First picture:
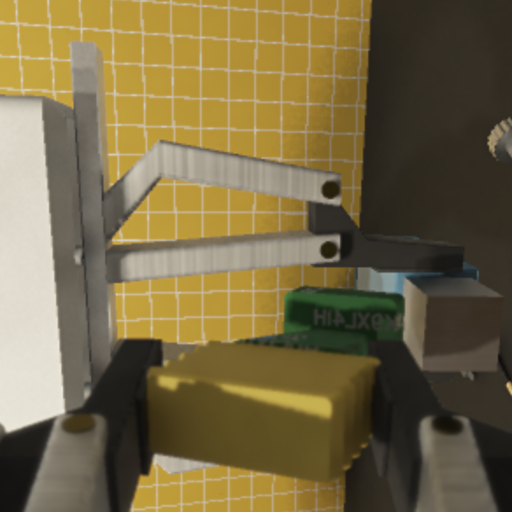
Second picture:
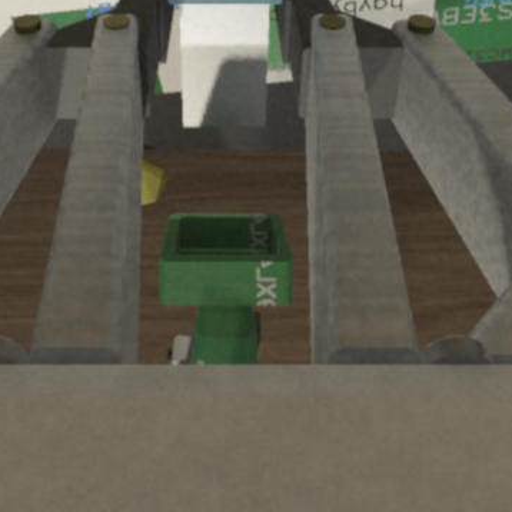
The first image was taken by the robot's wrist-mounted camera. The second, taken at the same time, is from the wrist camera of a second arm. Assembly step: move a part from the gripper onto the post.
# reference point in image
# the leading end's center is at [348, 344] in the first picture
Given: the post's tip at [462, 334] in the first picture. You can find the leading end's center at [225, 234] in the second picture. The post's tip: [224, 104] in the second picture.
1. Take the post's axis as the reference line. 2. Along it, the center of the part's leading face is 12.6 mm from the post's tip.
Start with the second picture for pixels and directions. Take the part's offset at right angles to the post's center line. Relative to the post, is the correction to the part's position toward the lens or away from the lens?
Away from the lens
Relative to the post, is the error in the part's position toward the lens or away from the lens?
Toward the lens
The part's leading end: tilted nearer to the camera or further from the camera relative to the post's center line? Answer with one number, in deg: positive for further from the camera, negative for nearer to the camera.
23
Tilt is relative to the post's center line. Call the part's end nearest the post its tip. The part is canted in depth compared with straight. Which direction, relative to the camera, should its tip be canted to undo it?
Toward the camera
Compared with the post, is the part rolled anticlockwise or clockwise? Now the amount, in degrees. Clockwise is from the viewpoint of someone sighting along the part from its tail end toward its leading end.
0 deg
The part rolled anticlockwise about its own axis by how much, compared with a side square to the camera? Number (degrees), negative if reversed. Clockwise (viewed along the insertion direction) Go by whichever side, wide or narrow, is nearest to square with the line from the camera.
0
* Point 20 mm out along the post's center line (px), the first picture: [485, 354]
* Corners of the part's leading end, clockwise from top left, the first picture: [297, 285], [406, 293], [399, 403], [295, 390]
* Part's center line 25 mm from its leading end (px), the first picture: [311, 371]
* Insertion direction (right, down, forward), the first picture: [-0.04, -0.29, 0.96]
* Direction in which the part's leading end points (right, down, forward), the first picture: [0.35, -0.27, 0.90]
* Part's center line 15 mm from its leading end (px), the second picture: [225, 307]
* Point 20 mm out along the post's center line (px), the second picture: [224, 171]
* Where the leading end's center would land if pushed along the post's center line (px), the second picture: [225, 184]
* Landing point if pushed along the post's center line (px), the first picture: [342, 331]
